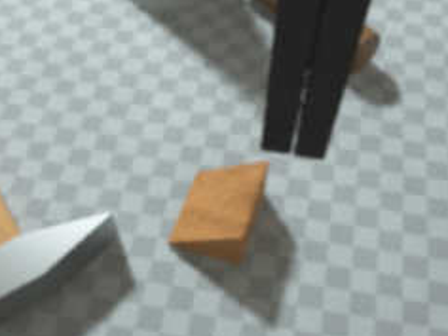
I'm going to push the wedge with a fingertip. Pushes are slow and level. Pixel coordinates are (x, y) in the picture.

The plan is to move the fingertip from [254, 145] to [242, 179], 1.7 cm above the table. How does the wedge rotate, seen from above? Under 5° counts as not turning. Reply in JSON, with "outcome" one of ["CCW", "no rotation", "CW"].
{"outcome": "no rotation"}
